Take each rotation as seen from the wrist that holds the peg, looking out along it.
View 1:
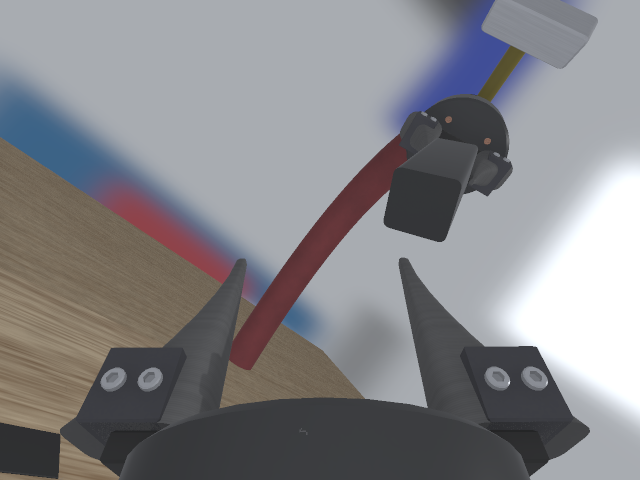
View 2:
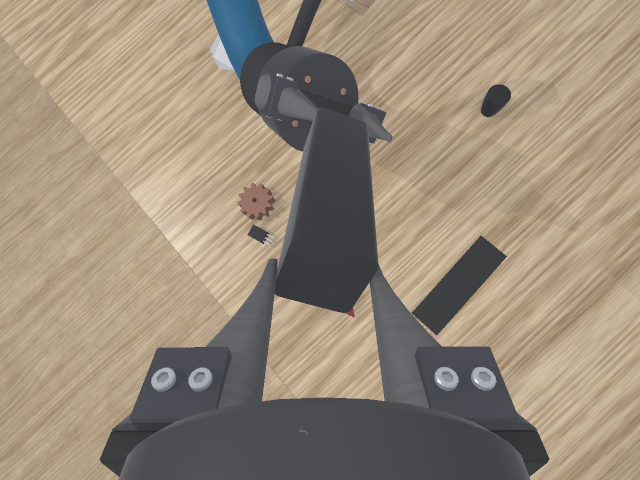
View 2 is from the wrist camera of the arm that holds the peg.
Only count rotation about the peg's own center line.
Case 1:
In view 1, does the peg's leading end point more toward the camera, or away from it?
Toward
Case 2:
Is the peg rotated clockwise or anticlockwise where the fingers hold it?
Clockwise
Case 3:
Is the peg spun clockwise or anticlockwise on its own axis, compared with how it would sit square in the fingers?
Clockwise
